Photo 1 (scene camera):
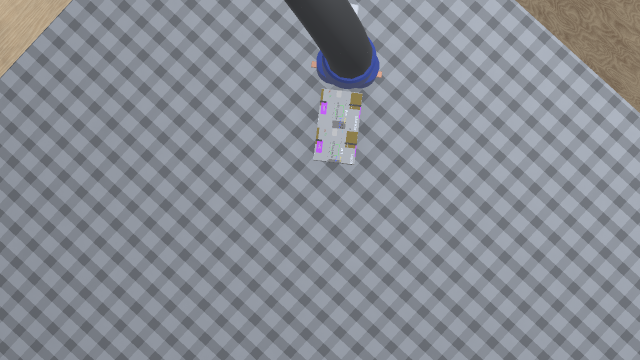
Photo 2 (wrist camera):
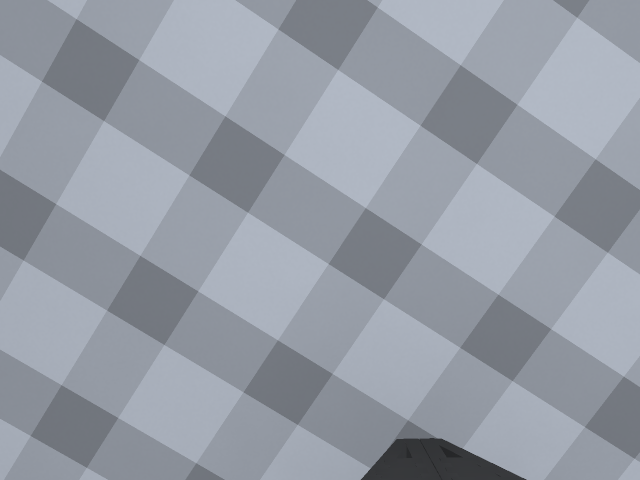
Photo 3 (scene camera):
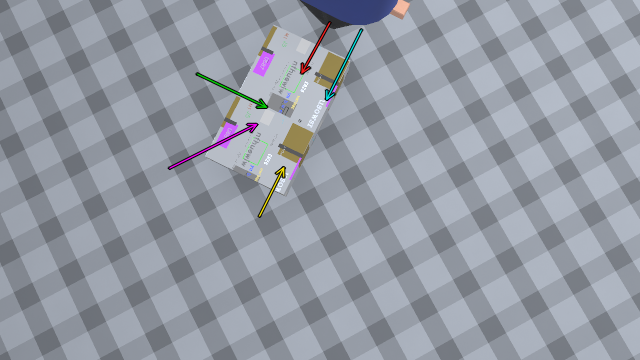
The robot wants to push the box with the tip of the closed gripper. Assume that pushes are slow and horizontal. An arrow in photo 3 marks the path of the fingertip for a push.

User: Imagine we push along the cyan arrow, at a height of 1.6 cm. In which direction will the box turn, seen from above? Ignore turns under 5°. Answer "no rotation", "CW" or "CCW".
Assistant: CW
